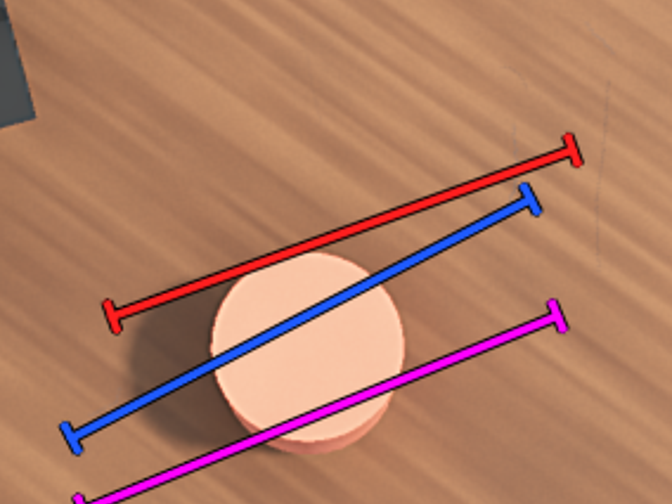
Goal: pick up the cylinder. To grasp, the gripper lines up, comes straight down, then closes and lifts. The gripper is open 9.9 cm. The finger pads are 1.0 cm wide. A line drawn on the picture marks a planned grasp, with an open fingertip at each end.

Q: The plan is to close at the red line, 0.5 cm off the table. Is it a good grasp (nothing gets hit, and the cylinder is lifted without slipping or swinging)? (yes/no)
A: no
